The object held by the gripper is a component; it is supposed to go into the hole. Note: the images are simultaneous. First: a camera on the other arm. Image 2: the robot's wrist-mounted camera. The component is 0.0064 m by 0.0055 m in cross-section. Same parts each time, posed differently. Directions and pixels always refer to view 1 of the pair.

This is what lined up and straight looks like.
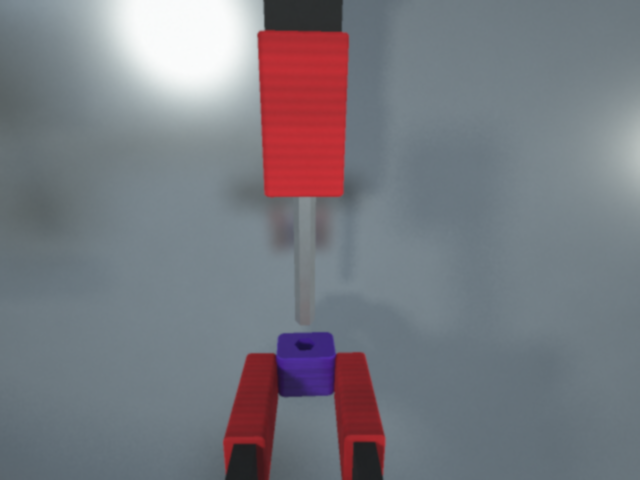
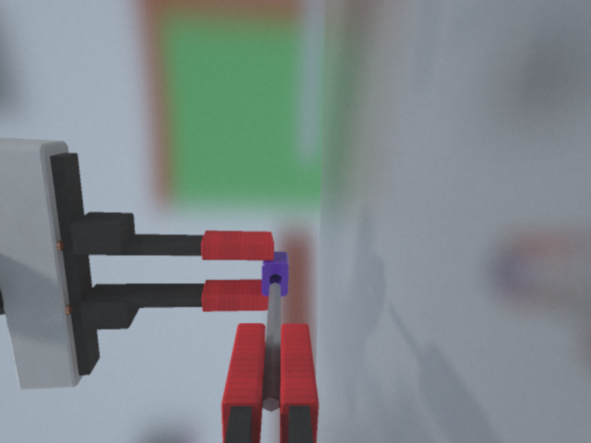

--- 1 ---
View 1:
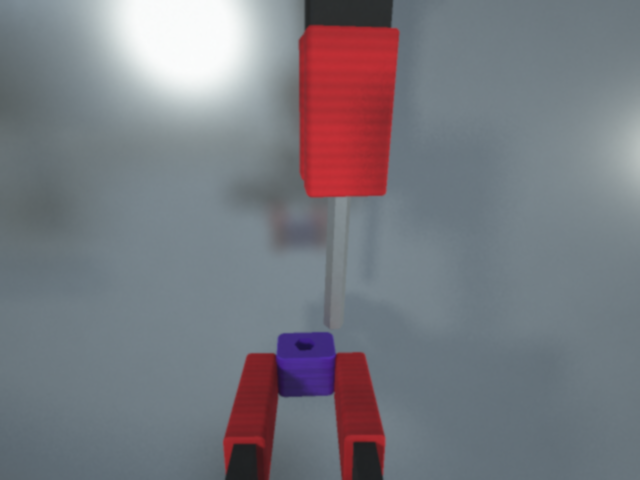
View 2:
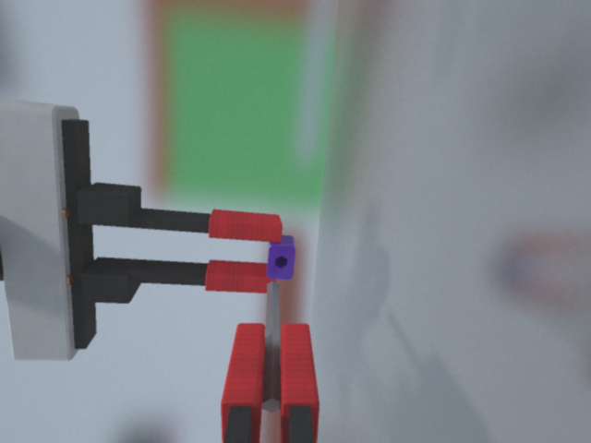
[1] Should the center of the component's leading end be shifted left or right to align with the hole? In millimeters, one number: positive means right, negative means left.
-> -9.2

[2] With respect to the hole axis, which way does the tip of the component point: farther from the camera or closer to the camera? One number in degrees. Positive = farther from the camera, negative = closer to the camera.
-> -1

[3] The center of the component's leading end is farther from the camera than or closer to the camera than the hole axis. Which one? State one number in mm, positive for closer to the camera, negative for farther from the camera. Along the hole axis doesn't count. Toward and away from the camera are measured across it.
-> 2.9
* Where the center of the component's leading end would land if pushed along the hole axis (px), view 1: [332, 350]

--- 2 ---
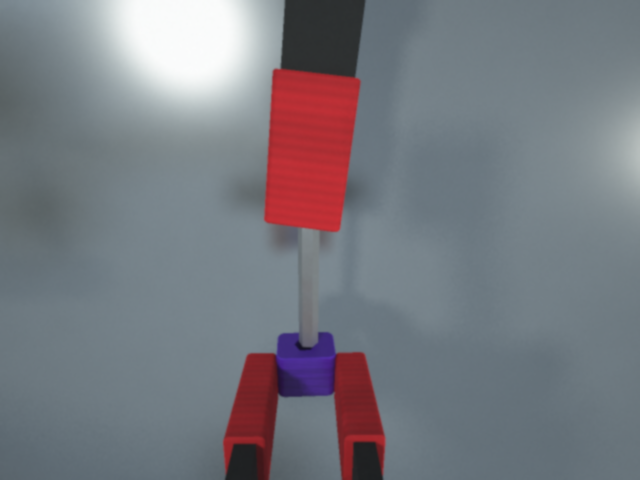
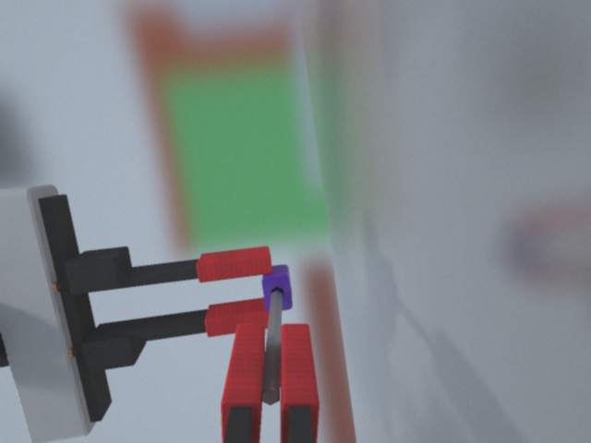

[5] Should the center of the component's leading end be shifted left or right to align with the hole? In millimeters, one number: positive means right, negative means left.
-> -1.2

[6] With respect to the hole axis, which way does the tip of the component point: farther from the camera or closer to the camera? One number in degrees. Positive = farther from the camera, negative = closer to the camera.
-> 0

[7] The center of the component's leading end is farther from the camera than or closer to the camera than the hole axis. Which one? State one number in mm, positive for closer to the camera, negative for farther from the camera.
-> 0.5
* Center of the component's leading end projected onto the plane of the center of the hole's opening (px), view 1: [308, 345]

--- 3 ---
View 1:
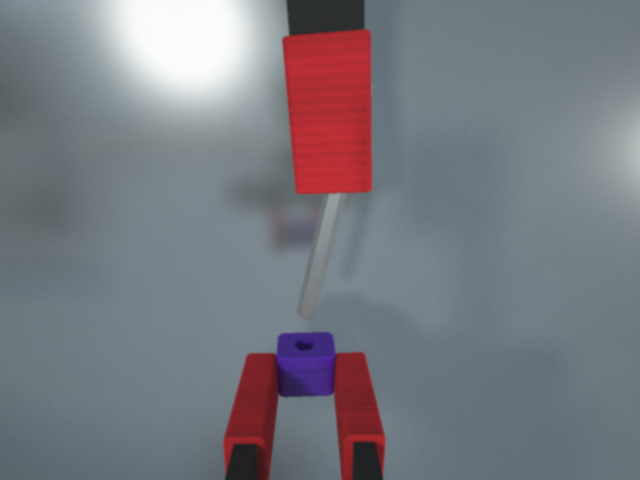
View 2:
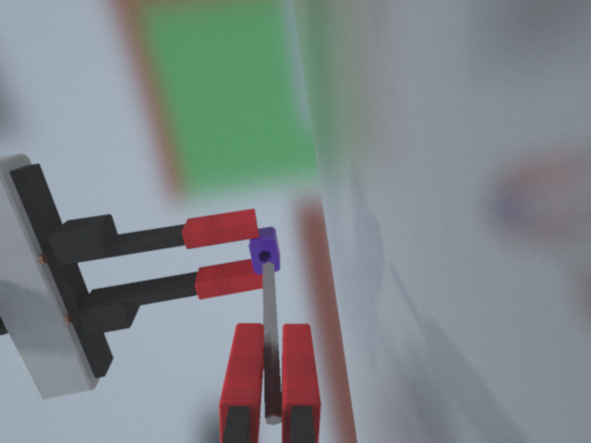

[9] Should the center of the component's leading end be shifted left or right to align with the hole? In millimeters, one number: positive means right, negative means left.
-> -0.2

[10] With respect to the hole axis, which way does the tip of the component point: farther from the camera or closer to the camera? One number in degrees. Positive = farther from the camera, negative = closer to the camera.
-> -1

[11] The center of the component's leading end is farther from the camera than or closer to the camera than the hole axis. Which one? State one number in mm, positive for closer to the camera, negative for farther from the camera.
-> -1.9
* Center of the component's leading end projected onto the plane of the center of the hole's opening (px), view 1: [305, 340]

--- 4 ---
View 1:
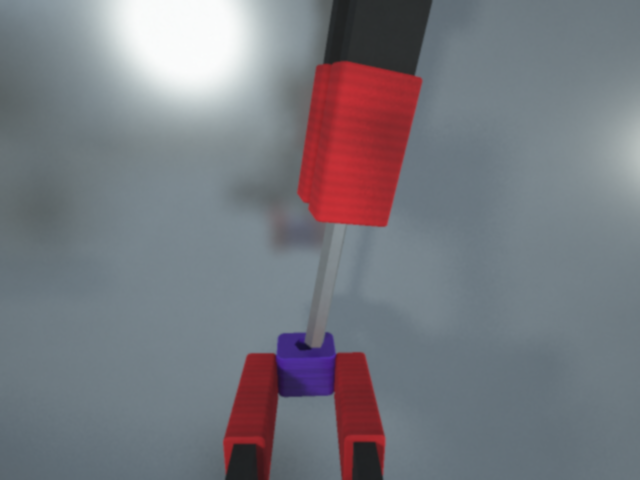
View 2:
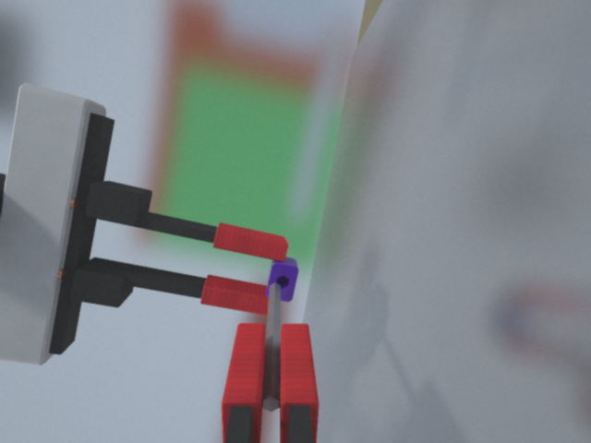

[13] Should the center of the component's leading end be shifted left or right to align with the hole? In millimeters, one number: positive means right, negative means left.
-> -2.9

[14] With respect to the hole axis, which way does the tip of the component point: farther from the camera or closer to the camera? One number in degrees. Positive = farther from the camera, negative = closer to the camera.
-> -2

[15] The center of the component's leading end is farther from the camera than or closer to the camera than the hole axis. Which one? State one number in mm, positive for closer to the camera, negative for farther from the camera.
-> 3.2
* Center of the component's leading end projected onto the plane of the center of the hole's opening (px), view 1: [313, 350]
